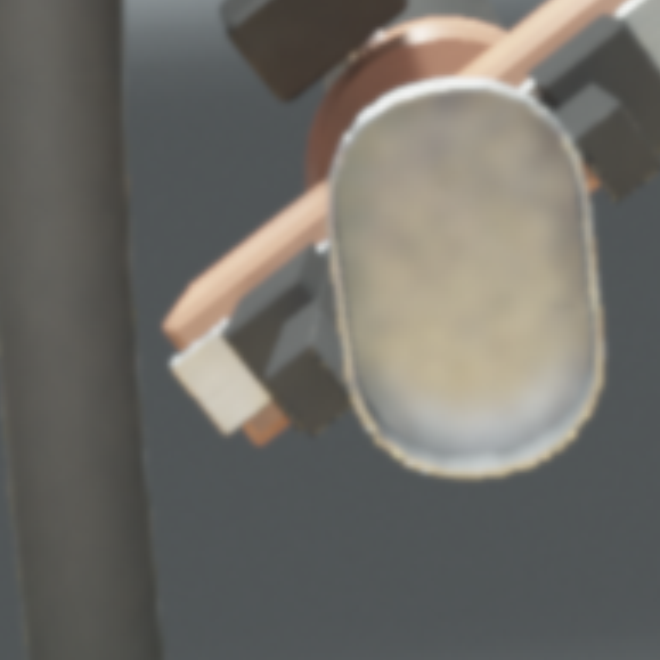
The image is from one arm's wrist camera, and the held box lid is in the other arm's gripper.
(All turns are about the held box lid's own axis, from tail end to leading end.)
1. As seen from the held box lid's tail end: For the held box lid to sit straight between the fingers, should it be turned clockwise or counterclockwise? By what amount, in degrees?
Clockwise, 31 degrees
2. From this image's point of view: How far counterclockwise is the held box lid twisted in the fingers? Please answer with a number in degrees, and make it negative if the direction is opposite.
-31
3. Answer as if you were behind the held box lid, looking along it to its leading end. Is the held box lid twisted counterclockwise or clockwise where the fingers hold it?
Counterclockwise
